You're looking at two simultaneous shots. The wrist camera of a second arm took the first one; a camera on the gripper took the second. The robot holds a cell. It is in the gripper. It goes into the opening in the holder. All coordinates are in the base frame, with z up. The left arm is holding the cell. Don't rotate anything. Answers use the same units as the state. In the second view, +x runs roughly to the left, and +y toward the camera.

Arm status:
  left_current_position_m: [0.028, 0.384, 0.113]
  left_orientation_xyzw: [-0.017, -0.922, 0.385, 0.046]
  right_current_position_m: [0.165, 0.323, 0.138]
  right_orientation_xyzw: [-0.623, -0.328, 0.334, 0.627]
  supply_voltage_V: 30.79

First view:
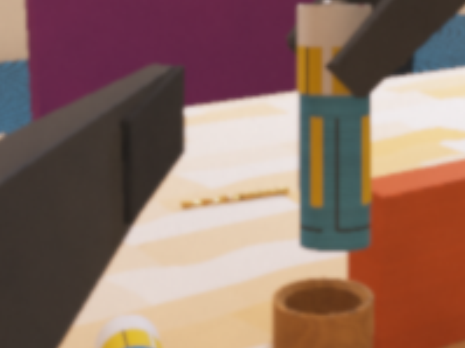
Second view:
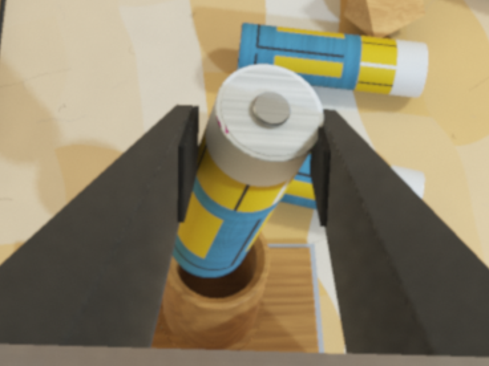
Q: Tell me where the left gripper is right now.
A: [0.028, 0.384, 0.113]
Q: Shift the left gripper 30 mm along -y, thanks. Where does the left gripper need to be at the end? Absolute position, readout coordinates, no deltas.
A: [0.028, 0.354, 0.113]
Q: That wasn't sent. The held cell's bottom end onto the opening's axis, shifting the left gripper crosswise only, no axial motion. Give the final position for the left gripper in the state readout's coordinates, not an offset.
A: [0.025, 0.382, 0.113]
